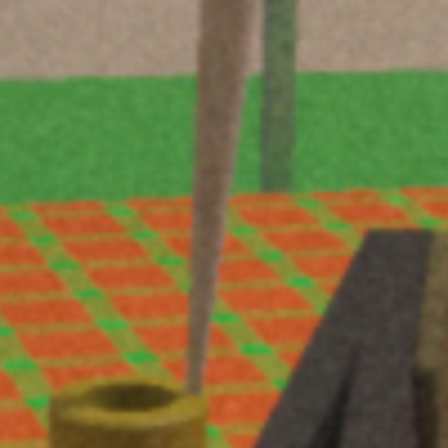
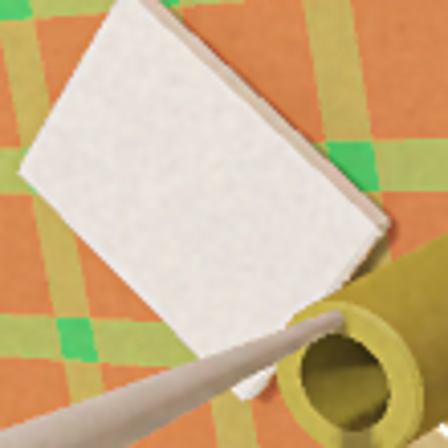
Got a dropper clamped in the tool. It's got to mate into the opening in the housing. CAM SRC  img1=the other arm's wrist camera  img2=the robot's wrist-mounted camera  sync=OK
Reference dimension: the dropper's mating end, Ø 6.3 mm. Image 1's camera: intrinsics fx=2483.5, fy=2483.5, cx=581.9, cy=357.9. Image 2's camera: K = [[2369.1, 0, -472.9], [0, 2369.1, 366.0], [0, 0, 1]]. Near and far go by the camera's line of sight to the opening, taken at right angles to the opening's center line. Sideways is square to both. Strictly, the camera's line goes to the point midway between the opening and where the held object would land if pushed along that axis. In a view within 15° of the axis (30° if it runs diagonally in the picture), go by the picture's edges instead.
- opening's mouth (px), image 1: [129, 397]
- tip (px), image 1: [193, 391]
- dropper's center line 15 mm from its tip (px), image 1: [210, 206]
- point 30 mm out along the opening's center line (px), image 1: [130, 9]
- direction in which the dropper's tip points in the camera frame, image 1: [-0.13, 0.94, 0.30]
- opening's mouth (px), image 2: [344, 382]
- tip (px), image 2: [336, 318]
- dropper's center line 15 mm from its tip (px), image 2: [212, 375]
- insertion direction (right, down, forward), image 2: [0.78, -0.33, 0.54]
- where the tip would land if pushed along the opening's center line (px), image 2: [337, 318]
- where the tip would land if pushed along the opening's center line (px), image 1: [193, 394]
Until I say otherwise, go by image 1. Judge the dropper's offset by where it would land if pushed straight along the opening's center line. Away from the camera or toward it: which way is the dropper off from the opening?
away
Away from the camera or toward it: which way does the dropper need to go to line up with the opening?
toward
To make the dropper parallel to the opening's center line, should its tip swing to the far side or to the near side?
near side
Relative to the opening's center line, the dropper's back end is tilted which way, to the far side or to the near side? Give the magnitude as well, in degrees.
near side, 2°
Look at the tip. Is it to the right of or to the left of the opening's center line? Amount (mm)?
right, 4.9 mm
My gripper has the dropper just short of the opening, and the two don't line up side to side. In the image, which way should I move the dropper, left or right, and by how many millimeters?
Left, 4.9 mm
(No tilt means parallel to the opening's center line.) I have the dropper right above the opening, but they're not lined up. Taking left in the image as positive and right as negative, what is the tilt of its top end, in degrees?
-4°
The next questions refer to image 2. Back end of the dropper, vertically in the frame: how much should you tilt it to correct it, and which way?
2°, down
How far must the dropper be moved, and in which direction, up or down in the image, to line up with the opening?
4.3 mm down
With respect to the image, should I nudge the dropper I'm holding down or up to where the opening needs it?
down
